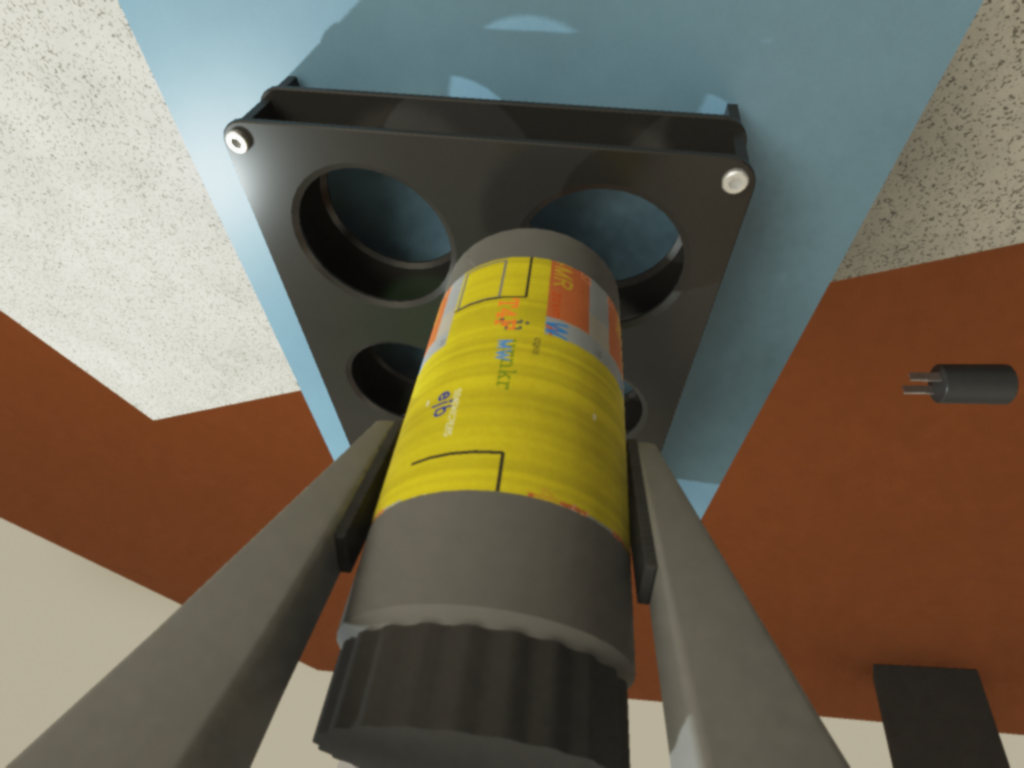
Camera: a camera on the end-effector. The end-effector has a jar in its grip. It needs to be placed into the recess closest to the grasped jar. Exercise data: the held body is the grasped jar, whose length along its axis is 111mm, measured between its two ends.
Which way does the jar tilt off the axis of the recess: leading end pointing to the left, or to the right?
left
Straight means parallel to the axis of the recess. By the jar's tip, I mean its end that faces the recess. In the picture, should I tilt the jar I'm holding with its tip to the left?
No
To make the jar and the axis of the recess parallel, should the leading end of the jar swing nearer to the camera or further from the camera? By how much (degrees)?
4° nearer
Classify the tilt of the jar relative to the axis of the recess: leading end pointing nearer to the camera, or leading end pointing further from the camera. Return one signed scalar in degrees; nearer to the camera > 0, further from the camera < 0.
-4
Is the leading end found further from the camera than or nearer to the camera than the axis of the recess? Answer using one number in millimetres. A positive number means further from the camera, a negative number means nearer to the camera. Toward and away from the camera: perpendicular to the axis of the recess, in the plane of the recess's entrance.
2
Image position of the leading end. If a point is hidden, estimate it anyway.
(532, 300)
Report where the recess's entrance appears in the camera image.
(598, 266)
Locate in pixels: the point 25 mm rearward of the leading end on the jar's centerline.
(524, 361)
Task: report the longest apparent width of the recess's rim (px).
166
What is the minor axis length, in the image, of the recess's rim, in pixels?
135
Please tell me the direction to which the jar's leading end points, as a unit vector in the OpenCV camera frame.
[0.11, -0.72, 0.69]
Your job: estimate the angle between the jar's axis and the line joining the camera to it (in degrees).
38
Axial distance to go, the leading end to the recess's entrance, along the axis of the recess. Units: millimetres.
18 mm
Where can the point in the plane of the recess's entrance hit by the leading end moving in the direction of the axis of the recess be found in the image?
(541, 261)
